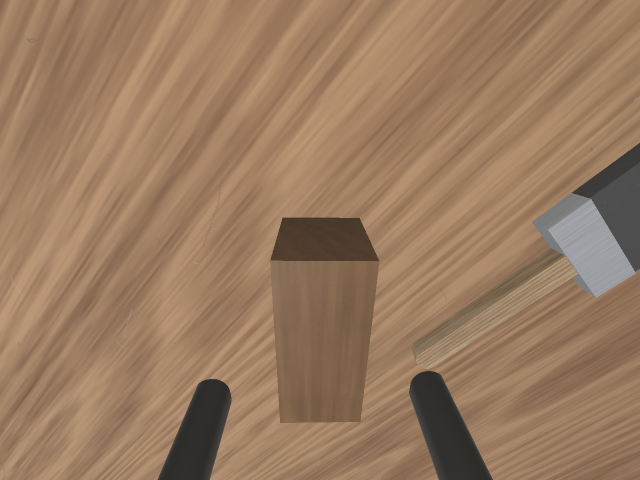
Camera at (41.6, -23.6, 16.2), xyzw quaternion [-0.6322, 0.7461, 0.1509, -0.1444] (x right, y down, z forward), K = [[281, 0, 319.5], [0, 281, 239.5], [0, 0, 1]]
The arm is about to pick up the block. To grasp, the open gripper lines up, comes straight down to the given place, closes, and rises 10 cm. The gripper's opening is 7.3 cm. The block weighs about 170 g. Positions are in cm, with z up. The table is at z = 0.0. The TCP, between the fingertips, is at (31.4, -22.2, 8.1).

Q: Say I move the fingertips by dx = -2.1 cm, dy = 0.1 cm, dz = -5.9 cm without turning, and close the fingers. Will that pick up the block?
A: Yes

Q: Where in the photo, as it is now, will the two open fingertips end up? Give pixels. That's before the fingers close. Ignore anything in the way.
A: (264, 330) and (378, 326)
